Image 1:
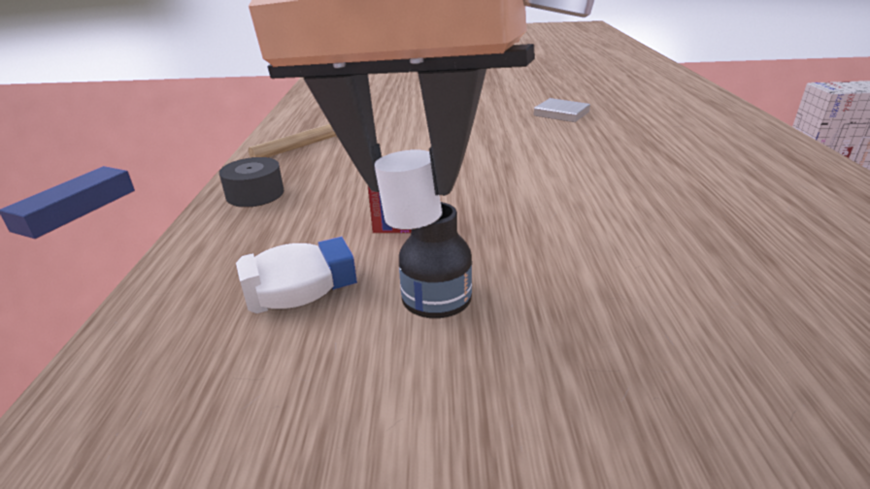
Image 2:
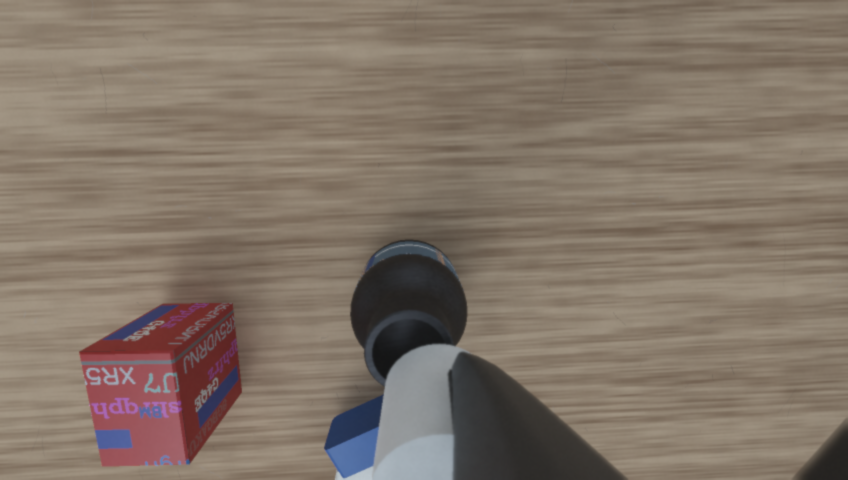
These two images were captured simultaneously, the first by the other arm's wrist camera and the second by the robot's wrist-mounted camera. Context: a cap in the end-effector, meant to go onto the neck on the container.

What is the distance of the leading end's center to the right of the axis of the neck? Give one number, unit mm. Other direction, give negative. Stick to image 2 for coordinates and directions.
+6.6
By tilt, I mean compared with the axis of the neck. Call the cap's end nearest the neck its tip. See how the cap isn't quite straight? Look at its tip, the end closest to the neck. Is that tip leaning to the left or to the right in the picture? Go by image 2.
Right
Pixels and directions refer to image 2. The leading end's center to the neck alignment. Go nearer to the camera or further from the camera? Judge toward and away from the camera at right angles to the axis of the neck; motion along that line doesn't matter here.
nearer
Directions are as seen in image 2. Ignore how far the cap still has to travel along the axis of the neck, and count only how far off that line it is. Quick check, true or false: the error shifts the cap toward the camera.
False
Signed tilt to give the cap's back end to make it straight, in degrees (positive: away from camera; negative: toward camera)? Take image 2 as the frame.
-5°
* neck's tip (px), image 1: [433, 211]
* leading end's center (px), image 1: [413, 215]
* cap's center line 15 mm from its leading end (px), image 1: [408, 185]
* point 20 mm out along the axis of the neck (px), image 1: [432, 172]
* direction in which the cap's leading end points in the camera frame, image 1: [0.13, 0.87, 0.48]
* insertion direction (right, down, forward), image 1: [0.03, 0.85, 0.52]
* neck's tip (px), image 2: [409, 353]
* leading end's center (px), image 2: [438, 389]
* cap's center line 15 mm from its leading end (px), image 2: [441, 438]
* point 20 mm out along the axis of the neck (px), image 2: [409, 405]
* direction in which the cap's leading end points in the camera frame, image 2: [0.00, -0.30, 0.95]
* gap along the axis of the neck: 1.7 mm
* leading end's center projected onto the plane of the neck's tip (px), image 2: [437, 385]
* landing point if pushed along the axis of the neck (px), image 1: [413, 219]
